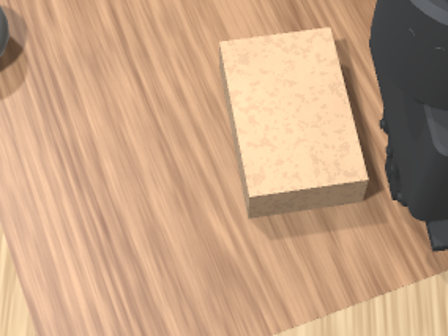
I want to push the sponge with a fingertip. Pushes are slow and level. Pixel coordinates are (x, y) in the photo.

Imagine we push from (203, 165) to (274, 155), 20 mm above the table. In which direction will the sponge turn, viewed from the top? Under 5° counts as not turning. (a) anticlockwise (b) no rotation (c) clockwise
a
